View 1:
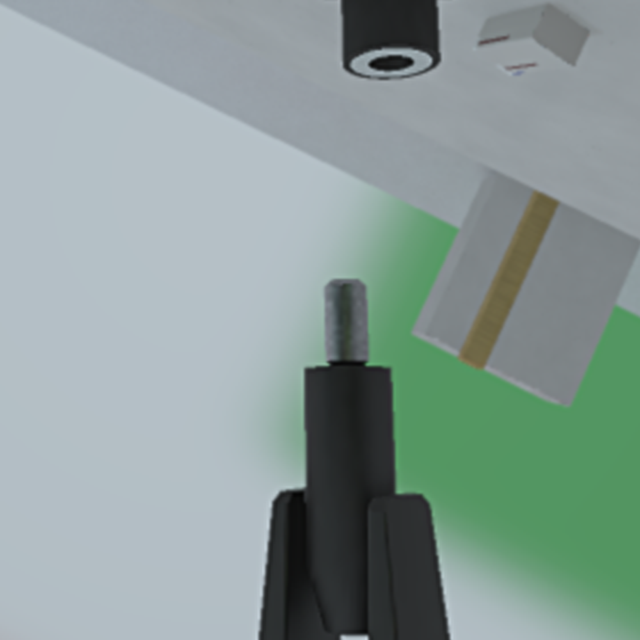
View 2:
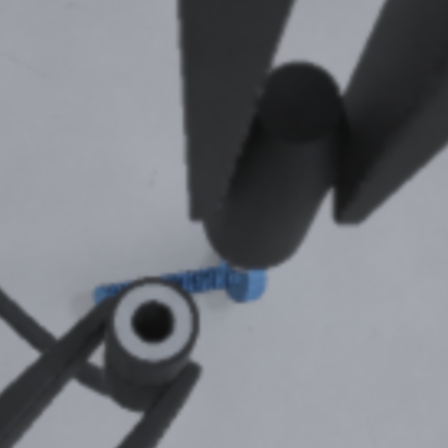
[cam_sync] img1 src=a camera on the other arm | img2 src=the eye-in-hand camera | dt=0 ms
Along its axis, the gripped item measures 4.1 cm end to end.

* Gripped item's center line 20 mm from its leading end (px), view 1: x=349, y=442
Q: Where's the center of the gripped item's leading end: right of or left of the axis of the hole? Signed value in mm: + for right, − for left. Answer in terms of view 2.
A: 7.8
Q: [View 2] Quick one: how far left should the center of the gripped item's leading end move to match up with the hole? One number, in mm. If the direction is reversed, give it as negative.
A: 7.8
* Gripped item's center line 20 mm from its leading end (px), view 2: x=266, y=189
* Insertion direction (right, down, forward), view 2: [0.01, 0.14, 0.99]
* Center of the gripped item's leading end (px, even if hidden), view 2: x=243, y=250
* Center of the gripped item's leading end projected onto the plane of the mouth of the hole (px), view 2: x=218, y=312
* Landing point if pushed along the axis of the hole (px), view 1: x=340, y=80
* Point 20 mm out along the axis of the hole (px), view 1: x=396, y=216
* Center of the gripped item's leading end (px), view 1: x=345, y=280
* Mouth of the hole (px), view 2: x=153, y=322
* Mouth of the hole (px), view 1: x=391, y=63
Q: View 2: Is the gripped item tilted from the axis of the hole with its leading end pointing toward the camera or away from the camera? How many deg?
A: 1° away
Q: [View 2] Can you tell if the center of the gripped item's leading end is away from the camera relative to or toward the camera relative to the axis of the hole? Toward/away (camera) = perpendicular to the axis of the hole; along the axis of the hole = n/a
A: Away
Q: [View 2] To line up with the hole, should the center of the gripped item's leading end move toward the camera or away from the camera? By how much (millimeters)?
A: 3.8 mm toward
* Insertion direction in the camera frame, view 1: [0.01, -0.97, 0.23]
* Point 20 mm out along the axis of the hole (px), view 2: x=162, y=279
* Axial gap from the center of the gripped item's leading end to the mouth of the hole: 27.1 mm
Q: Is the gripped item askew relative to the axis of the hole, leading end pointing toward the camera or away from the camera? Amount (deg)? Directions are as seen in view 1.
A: 1° away
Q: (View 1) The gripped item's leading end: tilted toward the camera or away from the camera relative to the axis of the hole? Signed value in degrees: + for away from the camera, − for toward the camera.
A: 1
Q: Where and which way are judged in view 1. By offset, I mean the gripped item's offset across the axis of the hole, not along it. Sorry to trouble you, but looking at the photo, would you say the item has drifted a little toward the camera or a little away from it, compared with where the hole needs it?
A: away
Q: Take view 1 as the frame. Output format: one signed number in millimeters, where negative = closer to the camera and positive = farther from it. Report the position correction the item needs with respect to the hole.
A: -5.6
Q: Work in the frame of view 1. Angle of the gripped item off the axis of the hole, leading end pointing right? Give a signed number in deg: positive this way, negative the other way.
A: 0
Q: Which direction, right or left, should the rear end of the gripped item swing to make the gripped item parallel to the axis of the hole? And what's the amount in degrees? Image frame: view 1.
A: 0°
